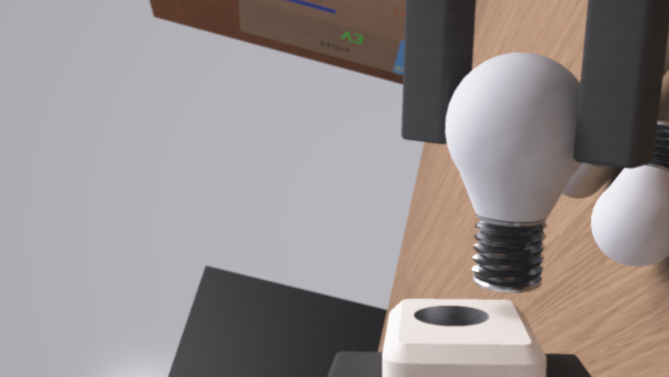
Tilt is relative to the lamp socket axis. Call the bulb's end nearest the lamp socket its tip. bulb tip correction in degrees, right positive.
2.3
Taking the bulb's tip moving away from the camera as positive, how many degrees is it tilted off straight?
5.0°
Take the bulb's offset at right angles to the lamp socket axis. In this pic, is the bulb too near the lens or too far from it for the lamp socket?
Too far
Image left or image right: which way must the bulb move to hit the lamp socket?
Image left
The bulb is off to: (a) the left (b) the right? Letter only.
b
